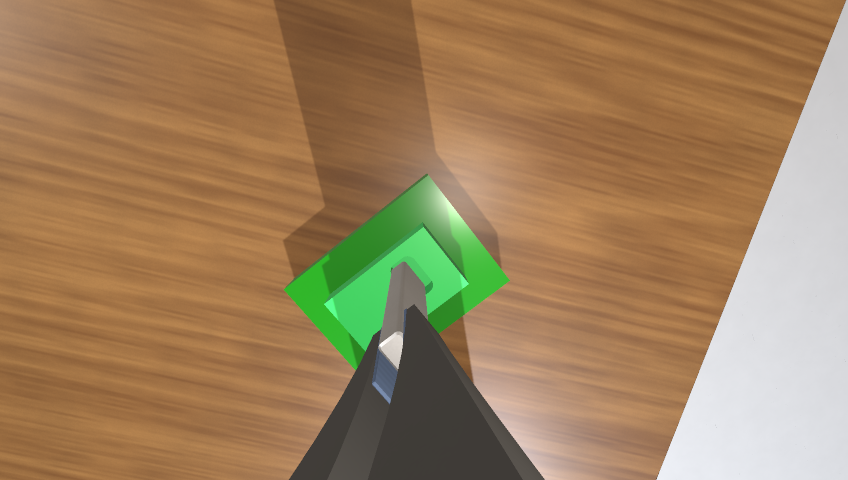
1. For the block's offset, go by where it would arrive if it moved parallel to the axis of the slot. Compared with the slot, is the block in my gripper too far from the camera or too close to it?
It's too close to the camera.
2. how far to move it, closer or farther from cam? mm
farther, 2.6 mm
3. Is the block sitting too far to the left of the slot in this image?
Yes
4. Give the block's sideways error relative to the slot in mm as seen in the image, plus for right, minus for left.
-1.8 mm
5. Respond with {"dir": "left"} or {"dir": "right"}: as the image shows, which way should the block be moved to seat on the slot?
{"dir": "right"}
